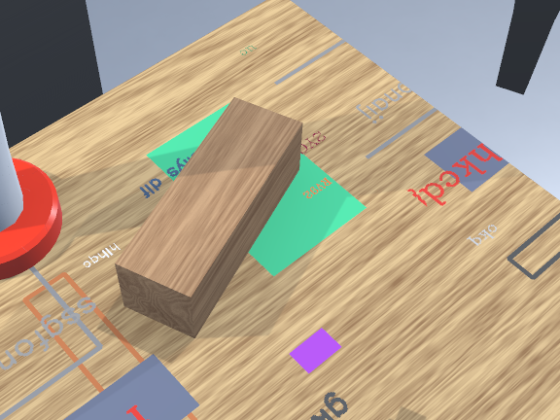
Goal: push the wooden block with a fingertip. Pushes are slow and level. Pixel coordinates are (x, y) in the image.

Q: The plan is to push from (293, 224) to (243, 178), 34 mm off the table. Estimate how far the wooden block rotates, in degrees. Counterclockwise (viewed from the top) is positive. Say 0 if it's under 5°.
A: 17
